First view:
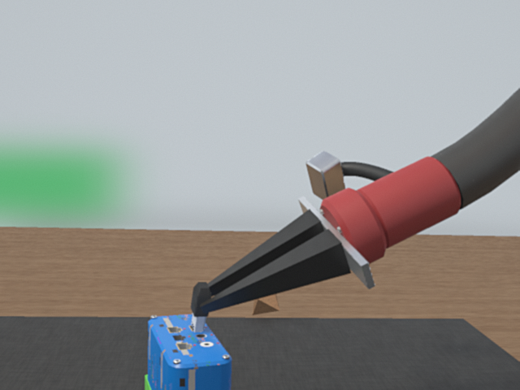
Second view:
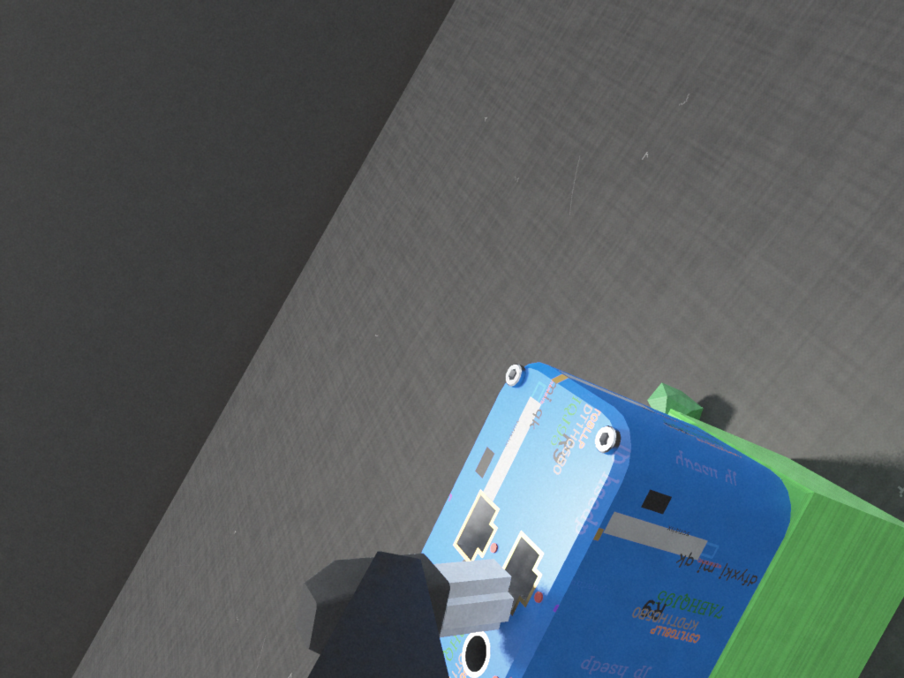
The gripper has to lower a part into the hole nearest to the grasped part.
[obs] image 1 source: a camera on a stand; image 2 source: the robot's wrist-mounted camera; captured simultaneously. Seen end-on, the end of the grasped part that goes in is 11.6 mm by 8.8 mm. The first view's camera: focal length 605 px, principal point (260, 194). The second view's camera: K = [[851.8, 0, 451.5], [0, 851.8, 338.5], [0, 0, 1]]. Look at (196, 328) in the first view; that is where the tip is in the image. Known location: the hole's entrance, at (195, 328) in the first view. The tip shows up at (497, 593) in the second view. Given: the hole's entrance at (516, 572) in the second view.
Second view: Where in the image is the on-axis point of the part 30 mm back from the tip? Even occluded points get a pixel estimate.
(356, 609)
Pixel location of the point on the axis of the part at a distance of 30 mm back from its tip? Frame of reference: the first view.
(201, 295)
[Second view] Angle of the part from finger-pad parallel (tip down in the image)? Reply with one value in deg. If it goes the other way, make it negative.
0
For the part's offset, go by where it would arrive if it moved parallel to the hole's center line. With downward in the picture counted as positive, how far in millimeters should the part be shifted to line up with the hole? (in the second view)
-4.7 mm
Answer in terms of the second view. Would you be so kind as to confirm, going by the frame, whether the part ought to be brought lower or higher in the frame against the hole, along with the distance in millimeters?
Higher, 4.7 mm
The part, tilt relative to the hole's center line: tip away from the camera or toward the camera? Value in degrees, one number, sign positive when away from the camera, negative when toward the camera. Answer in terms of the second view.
-4
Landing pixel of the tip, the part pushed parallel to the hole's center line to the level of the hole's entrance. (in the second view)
(504, 595)
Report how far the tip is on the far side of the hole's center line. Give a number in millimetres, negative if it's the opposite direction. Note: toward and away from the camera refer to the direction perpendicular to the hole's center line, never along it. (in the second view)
2.5
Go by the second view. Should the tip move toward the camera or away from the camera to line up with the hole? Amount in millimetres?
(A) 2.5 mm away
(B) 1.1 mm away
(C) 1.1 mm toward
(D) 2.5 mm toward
D
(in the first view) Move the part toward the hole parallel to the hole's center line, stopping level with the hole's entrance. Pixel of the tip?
(196, 330)
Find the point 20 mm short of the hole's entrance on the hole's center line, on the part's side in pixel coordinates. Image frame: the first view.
(196, 304)
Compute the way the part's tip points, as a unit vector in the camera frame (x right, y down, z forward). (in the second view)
[0.86, 0.06, 0.50]
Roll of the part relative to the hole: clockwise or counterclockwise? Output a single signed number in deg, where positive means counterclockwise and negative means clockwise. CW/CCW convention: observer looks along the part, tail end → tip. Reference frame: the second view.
1
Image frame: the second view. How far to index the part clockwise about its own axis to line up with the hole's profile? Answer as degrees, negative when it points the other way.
1
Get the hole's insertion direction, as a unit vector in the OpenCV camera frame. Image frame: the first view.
[-0.03, 0.99, 0.12]
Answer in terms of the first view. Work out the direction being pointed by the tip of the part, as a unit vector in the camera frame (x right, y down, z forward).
[-0.17, 0.92, 0.35]
